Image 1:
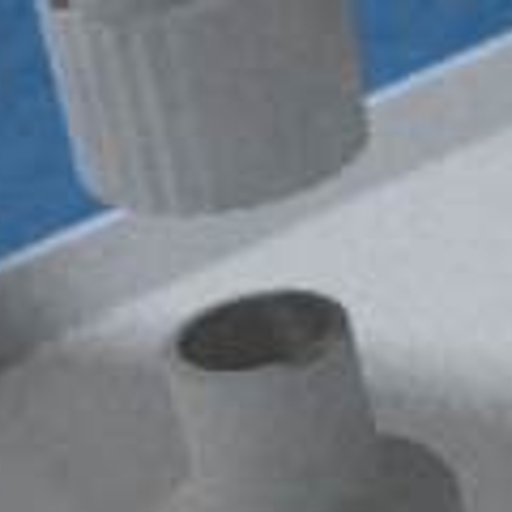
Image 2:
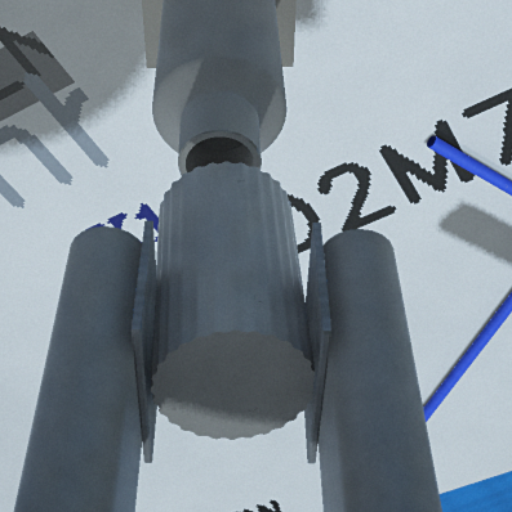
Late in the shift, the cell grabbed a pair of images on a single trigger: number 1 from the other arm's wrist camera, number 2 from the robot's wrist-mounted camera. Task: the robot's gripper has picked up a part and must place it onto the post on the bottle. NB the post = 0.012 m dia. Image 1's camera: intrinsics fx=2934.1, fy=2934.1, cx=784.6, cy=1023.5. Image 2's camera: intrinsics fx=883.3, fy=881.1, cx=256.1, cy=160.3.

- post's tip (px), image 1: (254, 332)
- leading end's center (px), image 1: (225, 150)
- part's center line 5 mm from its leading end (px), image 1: (208, 70)
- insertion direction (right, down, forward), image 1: [0.12, 0.75, 0.65]
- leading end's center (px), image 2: (225, 215)
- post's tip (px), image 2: (219, 164)
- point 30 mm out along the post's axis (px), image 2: (220, 323)
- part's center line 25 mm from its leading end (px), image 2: (232, 361)
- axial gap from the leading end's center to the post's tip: 0.0120 m
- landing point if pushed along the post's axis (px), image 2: (224, 159)
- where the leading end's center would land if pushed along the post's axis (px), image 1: (272, 331)

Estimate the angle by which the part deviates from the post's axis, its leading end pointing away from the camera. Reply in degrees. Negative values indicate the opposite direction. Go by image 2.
2

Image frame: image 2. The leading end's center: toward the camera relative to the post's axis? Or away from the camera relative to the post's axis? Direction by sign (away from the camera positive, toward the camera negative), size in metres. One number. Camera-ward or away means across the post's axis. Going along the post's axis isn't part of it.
-0.0009

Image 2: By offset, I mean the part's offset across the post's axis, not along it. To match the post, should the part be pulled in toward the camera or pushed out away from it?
Pushed out

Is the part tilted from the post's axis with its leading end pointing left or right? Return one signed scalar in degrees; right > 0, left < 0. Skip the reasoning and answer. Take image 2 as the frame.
-1

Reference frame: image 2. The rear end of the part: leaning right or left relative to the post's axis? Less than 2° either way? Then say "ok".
ok

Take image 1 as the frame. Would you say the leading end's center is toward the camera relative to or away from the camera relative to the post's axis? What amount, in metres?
toward, 0.0004 m

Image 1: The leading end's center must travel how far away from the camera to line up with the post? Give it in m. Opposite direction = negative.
0.0004
